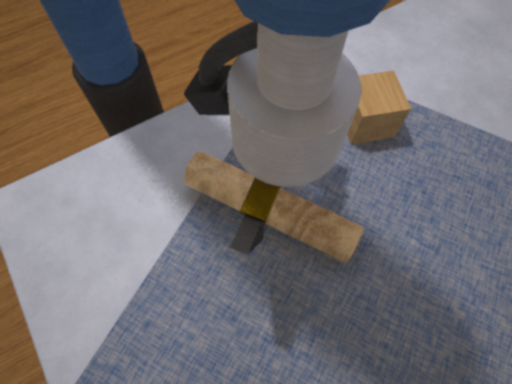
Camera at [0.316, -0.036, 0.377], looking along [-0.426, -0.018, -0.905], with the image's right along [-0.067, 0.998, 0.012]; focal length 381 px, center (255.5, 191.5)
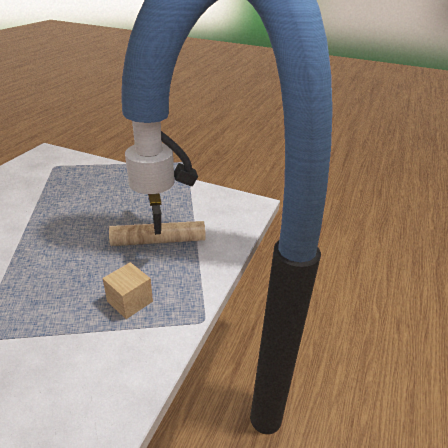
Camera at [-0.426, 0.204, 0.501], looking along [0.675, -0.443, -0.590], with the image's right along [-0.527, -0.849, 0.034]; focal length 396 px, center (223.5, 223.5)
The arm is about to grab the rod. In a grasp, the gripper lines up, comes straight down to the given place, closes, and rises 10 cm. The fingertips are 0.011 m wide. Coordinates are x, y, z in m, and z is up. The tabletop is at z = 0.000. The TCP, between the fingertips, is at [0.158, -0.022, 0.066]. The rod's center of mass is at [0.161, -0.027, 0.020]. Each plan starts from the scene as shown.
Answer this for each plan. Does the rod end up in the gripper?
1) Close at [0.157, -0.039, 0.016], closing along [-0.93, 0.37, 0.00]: Yes.
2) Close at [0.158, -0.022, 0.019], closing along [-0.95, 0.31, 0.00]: Yes.
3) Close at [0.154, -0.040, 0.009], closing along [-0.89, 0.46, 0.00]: Yes.
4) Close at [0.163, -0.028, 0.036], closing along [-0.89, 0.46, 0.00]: No.
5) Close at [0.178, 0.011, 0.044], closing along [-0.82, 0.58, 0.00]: No.
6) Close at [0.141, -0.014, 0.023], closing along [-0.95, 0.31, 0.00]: Yes.
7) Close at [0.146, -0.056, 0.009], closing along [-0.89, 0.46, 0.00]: Yes.
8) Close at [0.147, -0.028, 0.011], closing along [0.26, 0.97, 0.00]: No.
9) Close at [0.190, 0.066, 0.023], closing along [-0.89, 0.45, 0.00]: No.
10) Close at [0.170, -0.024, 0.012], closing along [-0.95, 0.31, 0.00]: Yes.
